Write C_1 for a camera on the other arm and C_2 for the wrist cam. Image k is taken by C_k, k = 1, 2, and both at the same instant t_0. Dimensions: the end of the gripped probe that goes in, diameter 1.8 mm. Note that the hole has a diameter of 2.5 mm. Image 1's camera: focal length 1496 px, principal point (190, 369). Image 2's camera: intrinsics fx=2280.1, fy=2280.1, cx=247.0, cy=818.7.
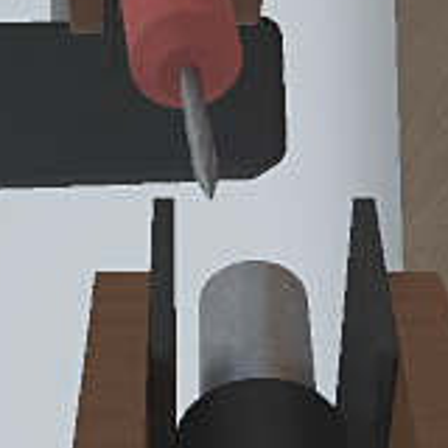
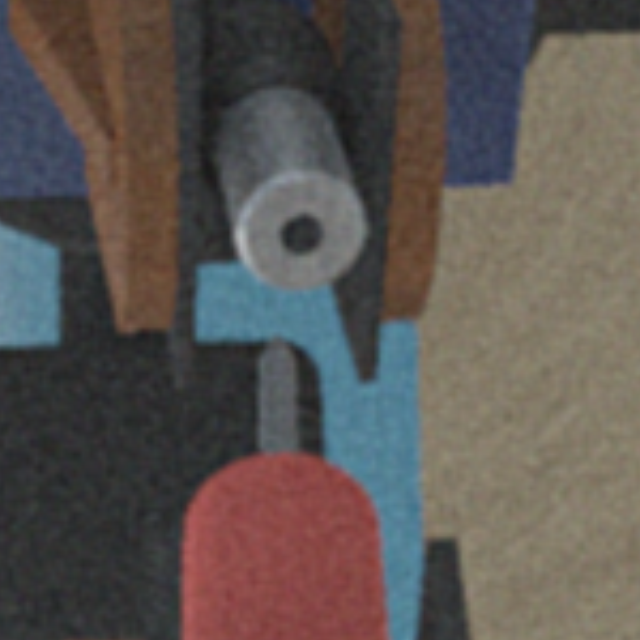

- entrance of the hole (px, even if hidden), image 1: (253, 299)
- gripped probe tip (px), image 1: (211, 198)
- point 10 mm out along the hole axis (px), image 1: (248, 212)
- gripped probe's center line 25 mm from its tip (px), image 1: (178, 15)
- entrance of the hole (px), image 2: (301, 234)
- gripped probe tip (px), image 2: (276, 336)
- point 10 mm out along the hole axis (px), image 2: (325, 317)
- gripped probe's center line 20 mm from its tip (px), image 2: (283, 559)
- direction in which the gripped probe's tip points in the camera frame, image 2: [-0.01, -0.67, 0.74]
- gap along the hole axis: 11 mm
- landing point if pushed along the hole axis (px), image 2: (253, 245)
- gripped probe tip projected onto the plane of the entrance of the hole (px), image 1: (212, 292)
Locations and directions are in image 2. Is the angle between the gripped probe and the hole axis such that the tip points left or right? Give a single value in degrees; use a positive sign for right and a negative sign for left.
6
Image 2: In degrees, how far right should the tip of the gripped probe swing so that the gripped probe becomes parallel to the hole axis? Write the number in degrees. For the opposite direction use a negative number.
-6
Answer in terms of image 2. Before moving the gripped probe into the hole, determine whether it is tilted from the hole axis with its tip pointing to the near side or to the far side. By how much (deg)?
near side, 1°
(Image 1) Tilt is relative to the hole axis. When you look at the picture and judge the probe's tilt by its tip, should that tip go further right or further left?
The tip should go further left.
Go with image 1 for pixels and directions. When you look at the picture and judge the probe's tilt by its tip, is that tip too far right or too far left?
The tip is too far right.
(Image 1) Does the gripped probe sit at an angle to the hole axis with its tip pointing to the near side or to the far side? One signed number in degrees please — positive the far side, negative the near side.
3
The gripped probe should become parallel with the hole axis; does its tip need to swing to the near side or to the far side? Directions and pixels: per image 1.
near side
